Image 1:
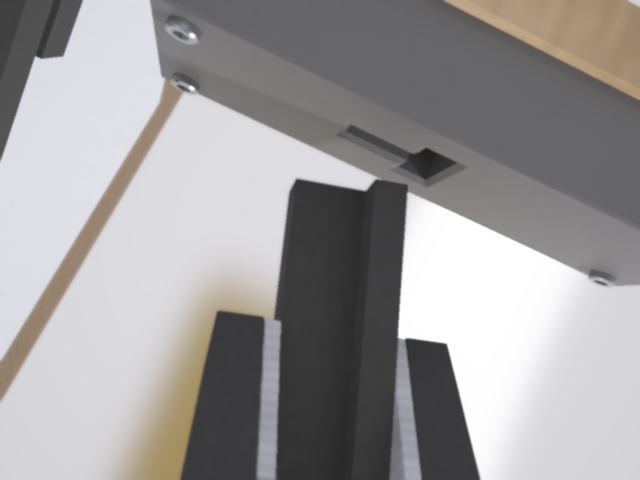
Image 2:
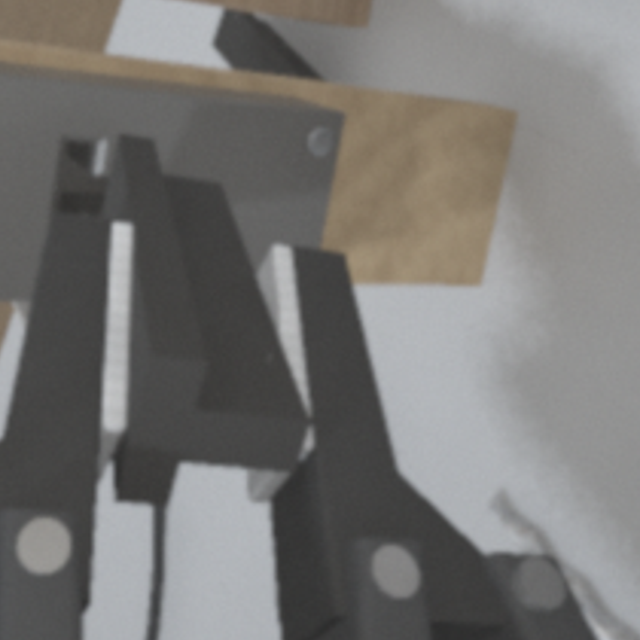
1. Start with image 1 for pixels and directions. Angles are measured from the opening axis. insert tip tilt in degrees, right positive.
-17

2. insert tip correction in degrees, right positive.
17

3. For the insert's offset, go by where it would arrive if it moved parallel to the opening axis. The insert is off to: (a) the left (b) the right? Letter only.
a

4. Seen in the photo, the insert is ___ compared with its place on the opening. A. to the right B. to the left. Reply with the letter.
B

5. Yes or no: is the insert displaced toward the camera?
No

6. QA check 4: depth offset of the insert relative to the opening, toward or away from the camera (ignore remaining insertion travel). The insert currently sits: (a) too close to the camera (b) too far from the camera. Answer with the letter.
b

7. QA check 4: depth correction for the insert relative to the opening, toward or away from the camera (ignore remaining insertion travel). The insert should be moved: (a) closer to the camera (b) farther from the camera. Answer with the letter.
a

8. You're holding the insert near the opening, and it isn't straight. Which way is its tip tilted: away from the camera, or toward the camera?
away

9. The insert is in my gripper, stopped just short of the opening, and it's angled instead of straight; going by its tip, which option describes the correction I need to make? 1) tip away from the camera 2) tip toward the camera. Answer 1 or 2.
2
